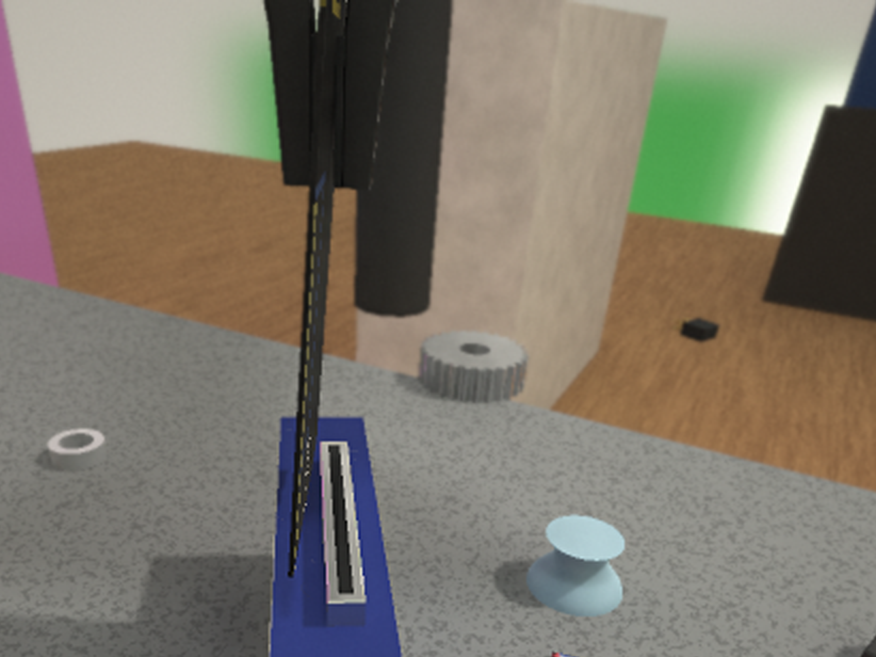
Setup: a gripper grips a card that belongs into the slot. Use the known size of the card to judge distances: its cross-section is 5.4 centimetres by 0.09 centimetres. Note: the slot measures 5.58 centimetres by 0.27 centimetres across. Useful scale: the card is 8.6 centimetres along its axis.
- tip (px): (304, 499)
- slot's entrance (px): (339, 508)
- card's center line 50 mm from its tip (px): (320, 245)
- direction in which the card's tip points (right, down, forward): [-0.12, 0.85, 0.52]
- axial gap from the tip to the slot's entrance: 3 mm
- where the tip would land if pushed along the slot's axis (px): (304, 513)
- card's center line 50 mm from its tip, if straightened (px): (299, 246)
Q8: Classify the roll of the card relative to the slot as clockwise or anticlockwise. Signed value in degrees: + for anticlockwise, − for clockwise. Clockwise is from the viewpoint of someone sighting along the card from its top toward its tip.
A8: -5.5
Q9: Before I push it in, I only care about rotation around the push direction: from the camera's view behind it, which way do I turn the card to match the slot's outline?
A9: Counterclockwise
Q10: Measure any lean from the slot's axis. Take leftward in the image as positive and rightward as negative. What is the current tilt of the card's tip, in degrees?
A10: 4.0°
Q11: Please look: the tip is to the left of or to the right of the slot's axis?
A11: left
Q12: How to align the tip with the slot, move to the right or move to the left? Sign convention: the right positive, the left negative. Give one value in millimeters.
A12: +7
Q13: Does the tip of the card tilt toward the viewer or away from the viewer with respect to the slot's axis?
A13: toward
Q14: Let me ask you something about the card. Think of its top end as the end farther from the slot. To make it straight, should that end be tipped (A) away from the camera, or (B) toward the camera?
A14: B
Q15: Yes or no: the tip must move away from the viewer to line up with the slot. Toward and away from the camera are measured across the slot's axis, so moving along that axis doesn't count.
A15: yes
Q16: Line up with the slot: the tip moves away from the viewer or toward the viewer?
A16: away
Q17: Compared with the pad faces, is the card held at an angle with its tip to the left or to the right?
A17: left
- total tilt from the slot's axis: 4.4°
